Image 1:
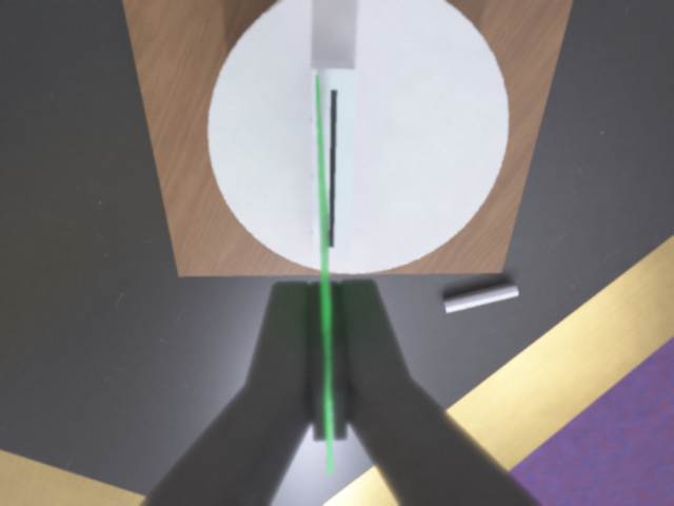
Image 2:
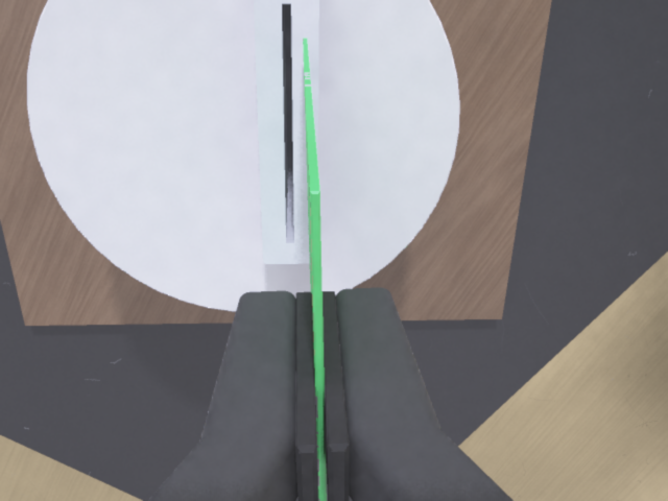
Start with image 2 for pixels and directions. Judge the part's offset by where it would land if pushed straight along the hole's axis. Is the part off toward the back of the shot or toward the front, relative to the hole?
Toward the back

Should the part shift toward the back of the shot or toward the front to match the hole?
Toward the front

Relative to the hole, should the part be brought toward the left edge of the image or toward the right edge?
It should be brought toward the left edge.
